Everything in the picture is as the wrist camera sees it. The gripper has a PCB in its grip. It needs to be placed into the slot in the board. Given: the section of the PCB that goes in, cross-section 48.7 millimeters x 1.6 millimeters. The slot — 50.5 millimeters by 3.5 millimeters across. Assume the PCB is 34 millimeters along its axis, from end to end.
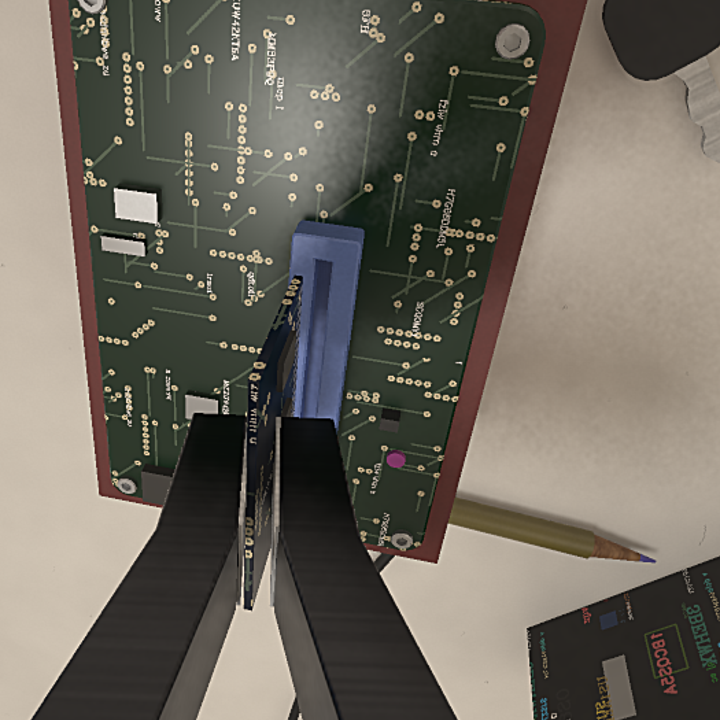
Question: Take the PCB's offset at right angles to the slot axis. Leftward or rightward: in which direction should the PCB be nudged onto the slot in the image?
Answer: Rightward

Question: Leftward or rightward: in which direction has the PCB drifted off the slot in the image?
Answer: Leftward

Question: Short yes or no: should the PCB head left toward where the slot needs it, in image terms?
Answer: No

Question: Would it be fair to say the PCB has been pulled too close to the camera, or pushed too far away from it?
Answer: pulled
